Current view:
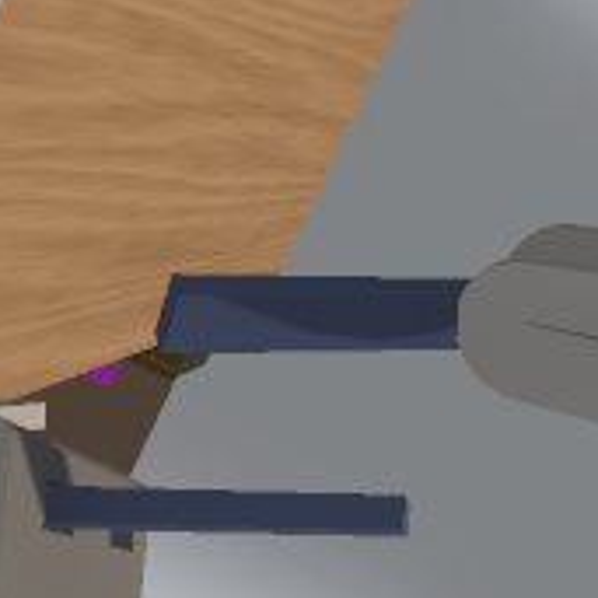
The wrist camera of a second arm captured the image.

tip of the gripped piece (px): [166, 314]
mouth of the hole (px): [123, 527]
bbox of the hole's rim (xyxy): [109, 502, 135, 552]
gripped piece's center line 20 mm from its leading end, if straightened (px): [367, 323]
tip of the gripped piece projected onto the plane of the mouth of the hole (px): [128, 312]
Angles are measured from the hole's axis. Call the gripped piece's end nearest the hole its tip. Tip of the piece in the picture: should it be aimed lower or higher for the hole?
higher
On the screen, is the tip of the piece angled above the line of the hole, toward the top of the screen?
No
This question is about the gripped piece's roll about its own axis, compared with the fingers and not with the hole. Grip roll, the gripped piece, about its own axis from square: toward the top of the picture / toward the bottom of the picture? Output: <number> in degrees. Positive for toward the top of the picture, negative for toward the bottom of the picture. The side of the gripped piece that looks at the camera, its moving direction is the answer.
-17
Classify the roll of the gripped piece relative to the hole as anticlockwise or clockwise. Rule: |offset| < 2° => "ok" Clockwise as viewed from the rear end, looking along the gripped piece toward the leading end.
clockwise
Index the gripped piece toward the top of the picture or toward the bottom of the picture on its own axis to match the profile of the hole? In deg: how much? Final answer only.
down, 32°
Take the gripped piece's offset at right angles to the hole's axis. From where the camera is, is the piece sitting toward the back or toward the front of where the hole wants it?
front
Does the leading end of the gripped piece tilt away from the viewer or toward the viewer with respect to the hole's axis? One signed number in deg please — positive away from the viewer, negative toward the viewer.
-28
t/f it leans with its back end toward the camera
false
